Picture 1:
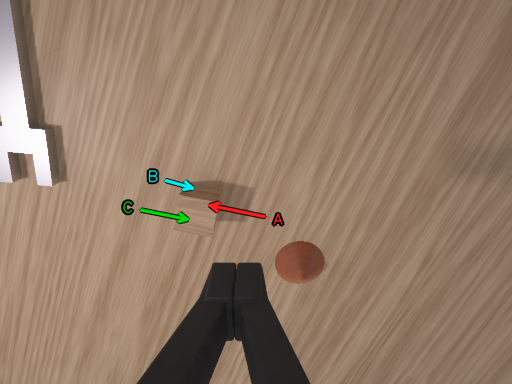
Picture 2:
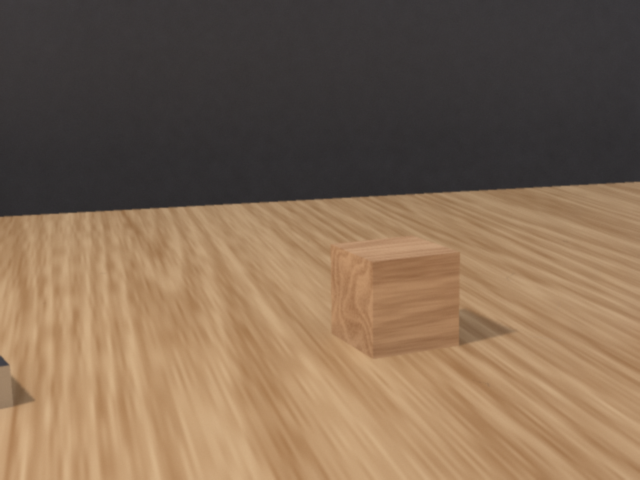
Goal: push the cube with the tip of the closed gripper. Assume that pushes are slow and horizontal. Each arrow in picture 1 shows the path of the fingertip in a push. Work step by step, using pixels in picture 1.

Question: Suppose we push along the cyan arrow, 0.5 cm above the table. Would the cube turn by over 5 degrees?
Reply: Center of mass: (199, 208)
Path: (166, 180) to (192, 187)
Looking along the push, its line passes 1.2 cm left of the center of mass.
Pushing on the left turns it clockwise.
Answer: Yes.
